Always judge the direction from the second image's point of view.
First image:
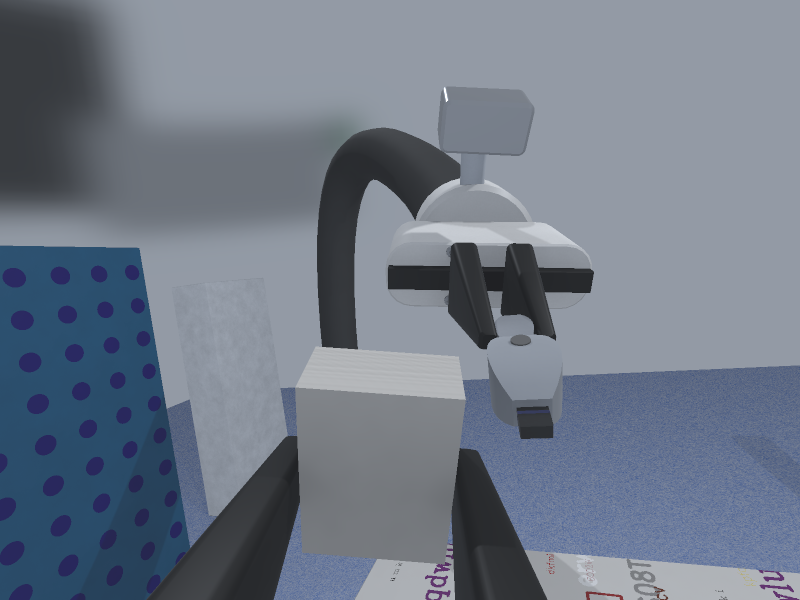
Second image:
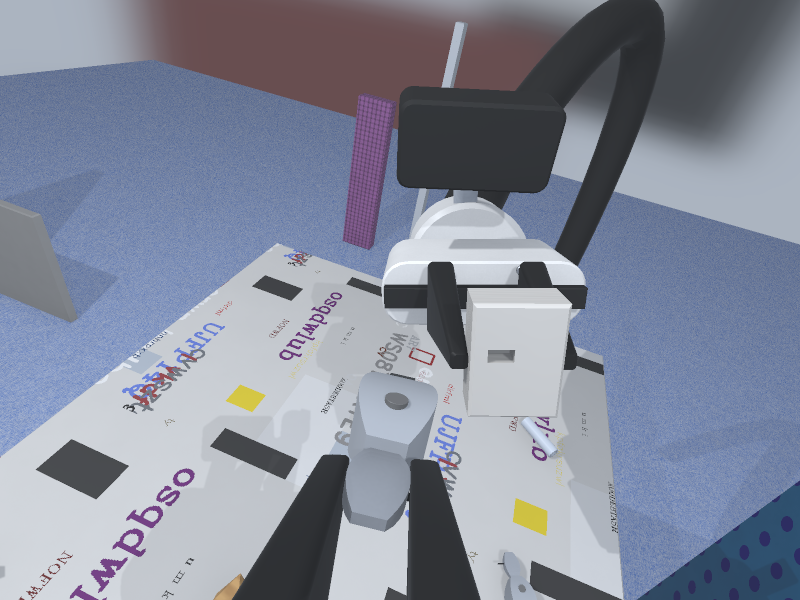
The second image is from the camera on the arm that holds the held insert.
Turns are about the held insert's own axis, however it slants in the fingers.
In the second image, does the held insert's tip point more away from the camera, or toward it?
away
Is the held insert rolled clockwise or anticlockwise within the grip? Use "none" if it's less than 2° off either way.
clockwise
